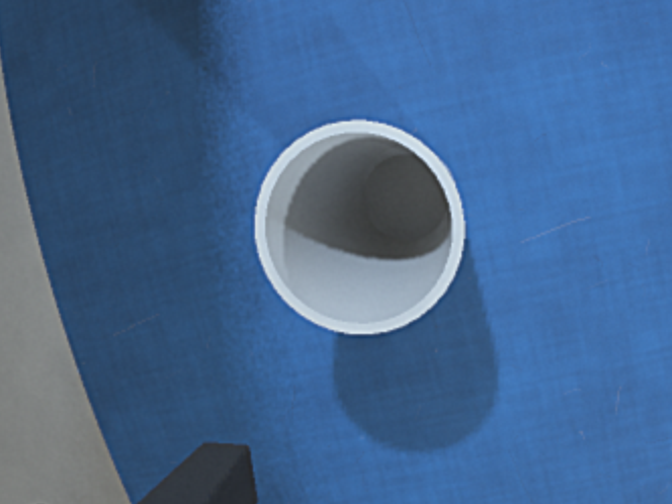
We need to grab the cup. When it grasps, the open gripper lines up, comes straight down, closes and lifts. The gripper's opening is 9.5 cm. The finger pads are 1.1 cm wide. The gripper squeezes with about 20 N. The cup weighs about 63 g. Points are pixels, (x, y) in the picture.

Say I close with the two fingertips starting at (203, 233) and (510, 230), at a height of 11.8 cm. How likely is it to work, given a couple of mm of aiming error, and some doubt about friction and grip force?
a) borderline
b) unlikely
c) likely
b
